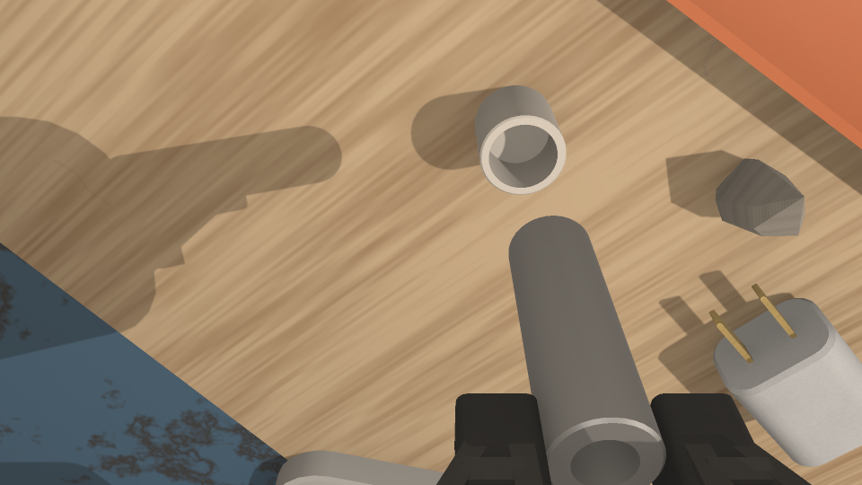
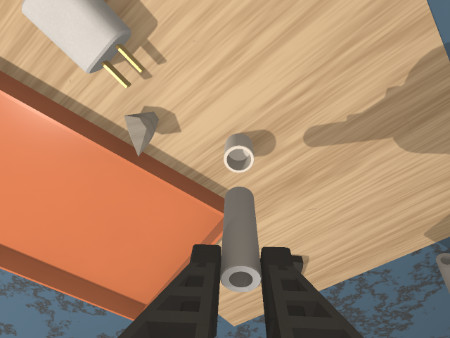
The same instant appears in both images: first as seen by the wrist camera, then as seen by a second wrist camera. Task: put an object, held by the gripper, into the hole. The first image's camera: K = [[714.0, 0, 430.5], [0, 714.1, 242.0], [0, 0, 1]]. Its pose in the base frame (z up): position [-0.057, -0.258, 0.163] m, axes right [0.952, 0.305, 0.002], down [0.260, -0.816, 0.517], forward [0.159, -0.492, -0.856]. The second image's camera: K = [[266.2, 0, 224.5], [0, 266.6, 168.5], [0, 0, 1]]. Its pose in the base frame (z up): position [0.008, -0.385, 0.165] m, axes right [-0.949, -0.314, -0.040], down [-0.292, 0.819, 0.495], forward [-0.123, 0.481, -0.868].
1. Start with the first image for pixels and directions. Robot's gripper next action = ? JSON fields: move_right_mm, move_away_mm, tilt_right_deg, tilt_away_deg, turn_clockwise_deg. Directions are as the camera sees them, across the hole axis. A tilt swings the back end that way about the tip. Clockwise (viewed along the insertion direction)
{"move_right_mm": -0.1, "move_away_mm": 0.4, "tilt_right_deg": 0, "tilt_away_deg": 0, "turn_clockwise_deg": 0}
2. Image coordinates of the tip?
(549, 251)
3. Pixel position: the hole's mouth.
(523, 157)
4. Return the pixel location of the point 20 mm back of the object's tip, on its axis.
(568, 324)
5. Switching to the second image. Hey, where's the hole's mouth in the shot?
(238, 159)
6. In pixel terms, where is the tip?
(239, 198)
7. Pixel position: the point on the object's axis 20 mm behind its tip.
(239, 226)
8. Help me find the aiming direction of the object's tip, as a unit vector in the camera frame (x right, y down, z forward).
[0.03, -0.49, 0.87]
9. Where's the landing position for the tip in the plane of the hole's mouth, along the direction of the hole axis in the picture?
(238, 160)
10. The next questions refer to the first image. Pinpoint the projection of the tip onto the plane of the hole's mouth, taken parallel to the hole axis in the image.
(523, 155)
